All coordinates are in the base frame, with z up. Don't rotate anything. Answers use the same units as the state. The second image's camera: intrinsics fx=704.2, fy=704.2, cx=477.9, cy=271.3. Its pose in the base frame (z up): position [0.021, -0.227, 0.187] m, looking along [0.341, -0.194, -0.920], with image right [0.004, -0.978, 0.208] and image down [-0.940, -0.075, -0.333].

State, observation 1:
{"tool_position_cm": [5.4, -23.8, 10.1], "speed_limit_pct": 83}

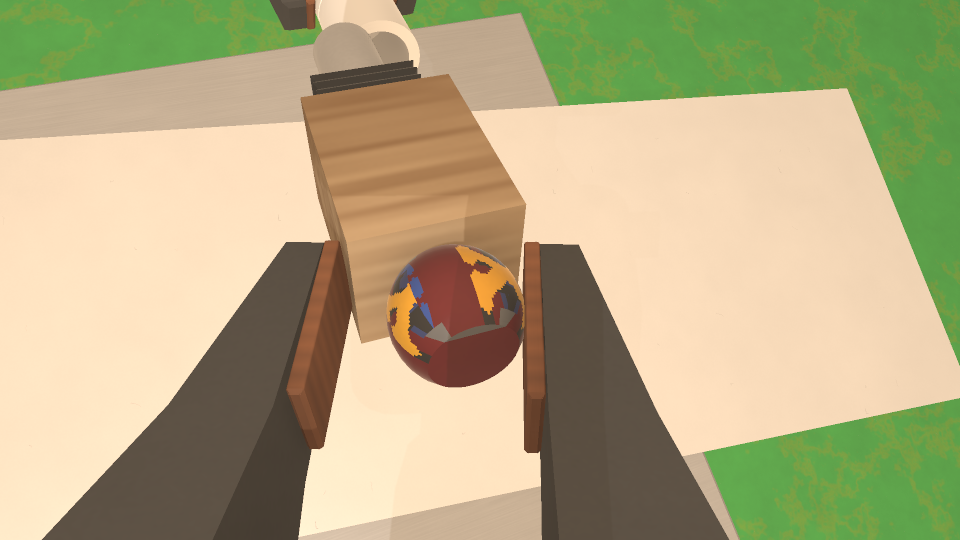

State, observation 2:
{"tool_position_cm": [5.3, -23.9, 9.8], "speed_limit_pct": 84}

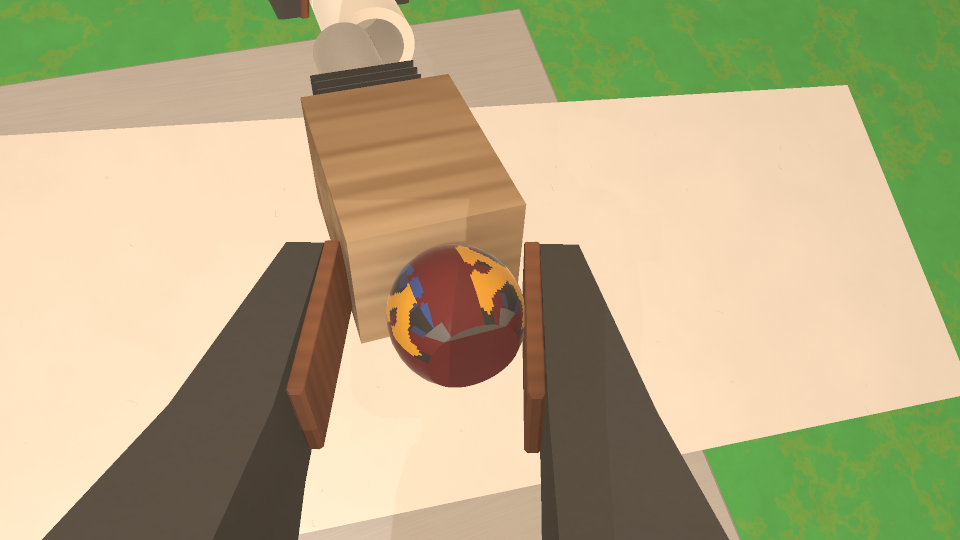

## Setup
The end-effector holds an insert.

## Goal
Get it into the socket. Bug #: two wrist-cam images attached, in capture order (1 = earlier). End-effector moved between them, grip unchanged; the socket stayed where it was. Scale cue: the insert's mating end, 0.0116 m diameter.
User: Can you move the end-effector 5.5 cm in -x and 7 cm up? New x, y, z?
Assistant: [-0.2, -23.9, 16.8]
